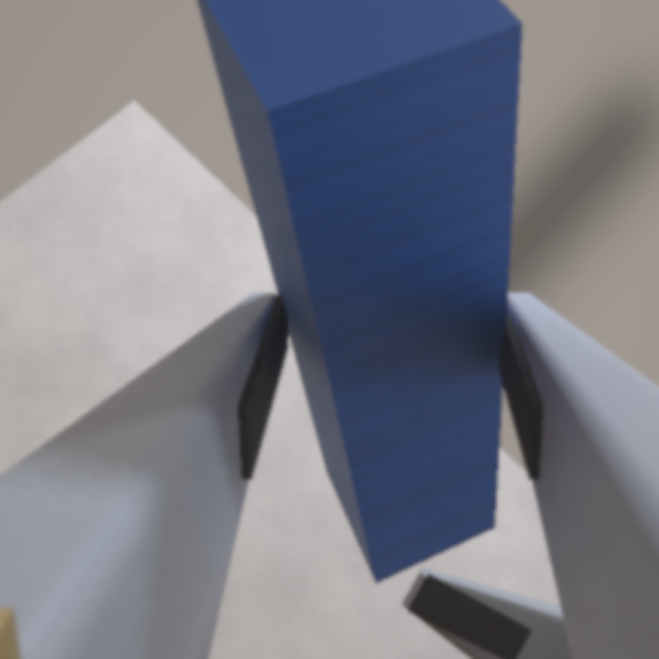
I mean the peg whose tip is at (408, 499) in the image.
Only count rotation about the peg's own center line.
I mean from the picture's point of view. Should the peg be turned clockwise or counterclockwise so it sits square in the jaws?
clockwise
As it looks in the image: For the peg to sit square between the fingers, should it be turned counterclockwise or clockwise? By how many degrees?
clockwise, 24°
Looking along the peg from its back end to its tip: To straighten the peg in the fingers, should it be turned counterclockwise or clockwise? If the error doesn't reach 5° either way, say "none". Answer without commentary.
clockwise
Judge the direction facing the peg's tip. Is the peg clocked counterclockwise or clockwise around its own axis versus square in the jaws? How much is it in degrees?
clockwise, 24°
